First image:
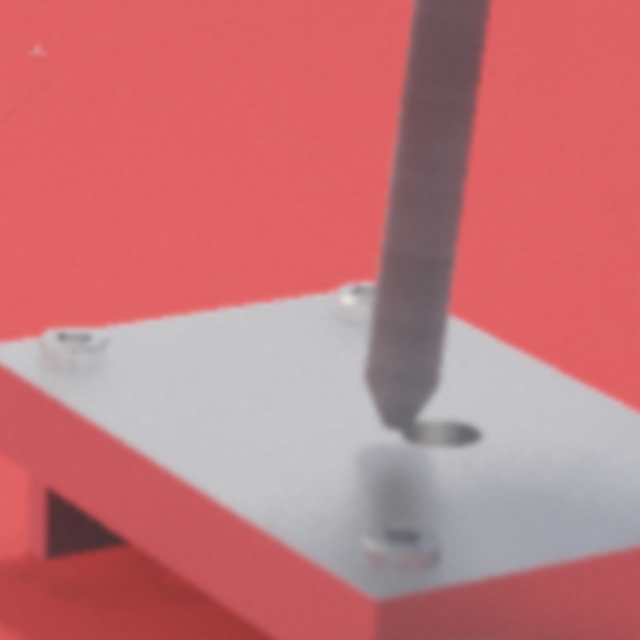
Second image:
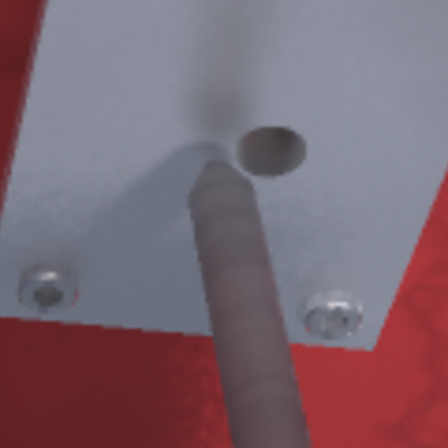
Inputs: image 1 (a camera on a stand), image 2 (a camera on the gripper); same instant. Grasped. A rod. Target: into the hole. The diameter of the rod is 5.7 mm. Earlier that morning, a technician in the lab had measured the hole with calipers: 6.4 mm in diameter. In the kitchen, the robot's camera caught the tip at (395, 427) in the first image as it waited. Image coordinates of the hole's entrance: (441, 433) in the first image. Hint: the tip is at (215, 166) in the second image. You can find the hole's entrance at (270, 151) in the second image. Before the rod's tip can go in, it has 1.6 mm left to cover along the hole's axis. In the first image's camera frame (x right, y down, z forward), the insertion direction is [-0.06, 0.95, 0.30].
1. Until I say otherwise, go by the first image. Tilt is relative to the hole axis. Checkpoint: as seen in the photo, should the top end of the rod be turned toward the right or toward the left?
left
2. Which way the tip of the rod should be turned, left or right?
It should be turned to the right.
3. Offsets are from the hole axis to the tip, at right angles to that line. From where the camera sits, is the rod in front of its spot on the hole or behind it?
in front
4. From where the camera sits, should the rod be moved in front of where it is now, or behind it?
behind
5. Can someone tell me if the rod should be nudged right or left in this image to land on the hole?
It should be nudged right.
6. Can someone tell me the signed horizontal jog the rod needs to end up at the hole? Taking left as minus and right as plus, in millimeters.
+3.4 mm
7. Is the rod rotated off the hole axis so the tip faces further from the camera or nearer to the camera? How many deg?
Nearer, 6°
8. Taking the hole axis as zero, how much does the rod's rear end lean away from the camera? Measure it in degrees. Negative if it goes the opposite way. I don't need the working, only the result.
6
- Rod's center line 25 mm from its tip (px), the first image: (439, 95)
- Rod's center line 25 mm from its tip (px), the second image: (264, 408)
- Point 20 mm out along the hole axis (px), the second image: (281, 339)
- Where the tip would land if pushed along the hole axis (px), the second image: (215, 153)
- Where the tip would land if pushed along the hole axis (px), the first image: (394, 447)
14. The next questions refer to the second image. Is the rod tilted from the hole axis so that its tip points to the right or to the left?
Left
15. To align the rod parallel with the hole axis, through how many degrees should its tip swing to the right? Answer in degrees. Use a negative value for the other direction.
8
